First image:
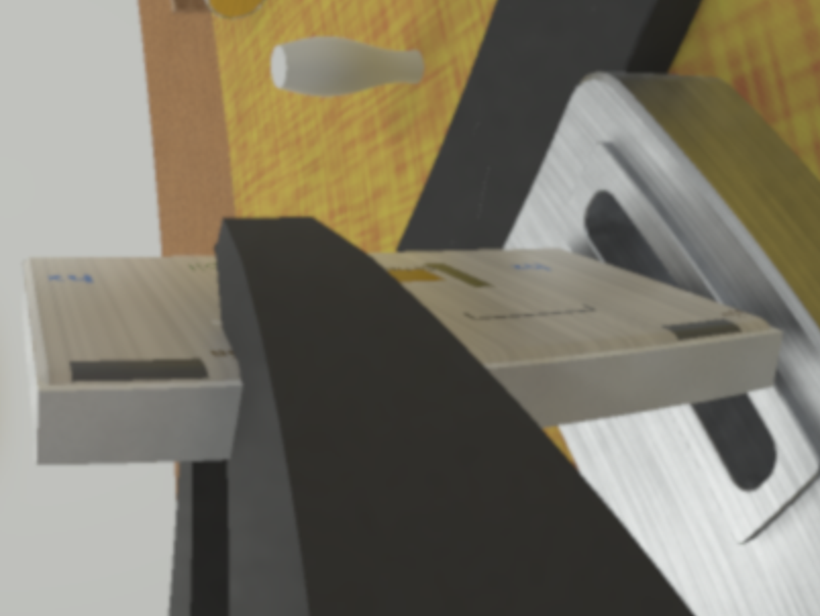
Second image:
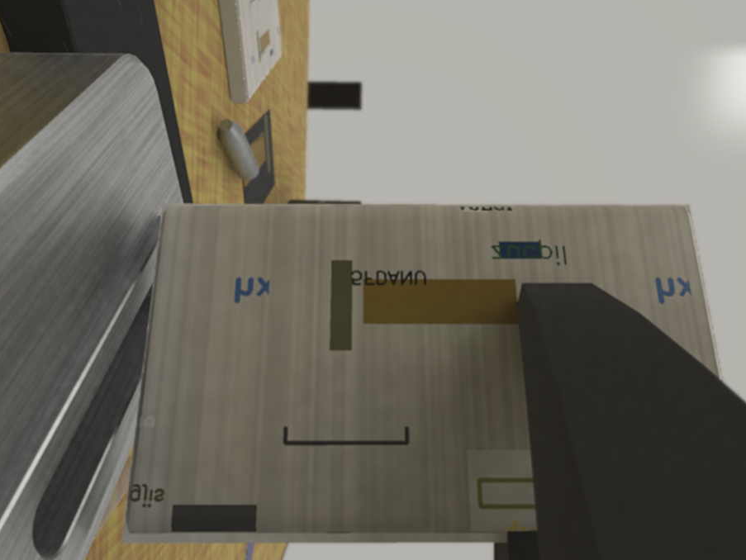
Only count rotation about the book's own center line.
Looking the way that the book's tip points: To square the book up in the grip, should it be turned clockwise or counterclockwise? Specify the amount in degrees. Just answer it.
clockwise, 32 degrees

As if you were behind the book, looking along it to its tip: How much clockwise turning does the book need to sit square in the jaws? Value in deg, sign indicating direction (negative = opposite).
32

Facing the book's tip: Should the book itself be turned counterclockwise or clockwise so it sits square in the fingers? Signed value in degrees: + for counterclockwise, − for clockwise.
32

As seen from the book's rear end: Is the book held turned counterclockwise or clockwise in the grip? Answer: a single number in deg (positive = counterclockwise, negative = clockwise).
32
